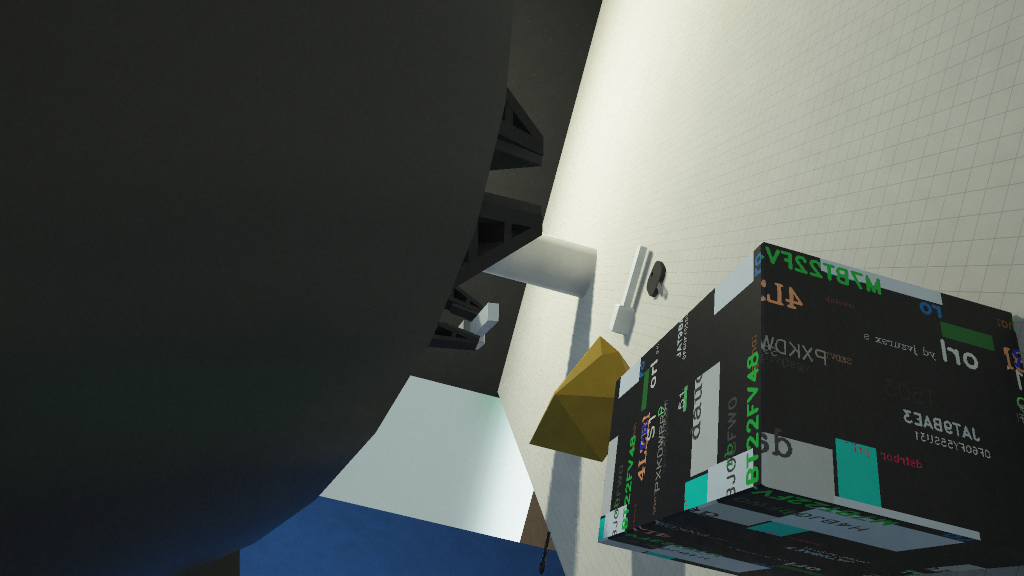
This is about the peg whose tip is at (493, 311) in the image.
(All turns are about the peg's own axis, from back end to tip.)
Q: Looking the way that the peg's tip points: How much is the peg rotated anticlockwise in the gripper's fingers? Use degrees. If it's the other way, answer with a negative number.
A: -20
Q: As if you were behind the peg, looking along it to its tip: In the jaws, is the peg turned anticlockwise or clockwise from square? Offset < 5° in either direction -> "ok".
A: Clockwise
